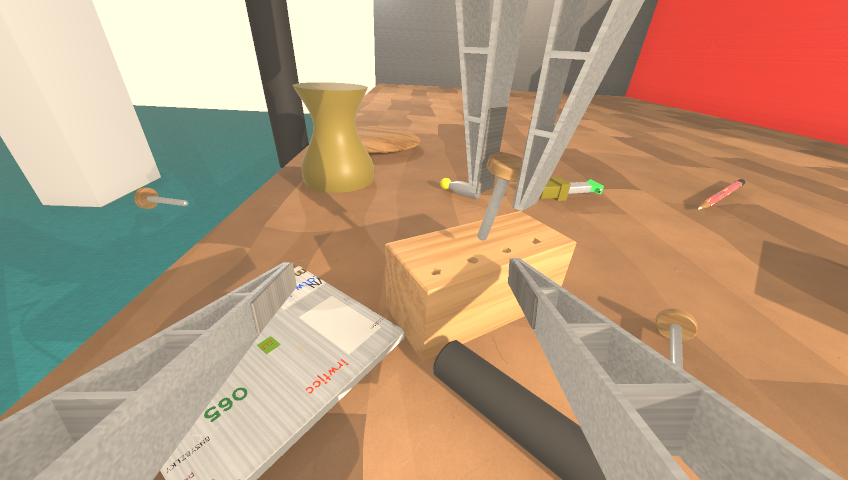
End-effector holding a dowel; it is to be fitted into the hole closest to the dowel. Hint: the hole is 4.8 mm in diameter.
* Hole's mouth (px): (472, 260)
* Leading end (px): (481, 239)
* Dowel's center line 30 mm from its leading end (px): (505, 176)
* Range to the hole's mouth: 13.7 cm
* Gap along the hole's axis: 7.1 mm
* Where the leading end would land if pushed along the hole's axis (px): (478, 253)

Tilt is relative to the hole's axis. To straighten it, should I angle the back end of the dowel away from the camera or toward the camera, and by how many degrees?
Away from the camera, 5 degrees

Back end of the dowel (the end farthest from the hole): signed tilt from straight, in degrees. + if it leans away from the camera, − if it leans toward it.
-5°

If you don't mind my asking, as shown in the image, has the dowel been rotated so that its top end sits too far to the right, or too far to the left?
Its top end sits 9° too far to the right.

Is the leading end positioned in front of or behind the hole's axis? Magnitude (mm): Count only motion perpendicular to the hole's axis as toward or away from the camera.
Behind, 6.1 mm

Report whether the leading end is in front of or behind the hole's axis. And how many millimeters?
Behind, 6.1 mm

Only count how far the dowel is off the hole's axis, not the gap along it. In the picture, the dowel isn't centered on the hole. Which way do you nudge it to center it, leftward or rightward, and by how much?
Leftward, 2.1 mm
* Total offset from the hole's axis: 6.5 mm
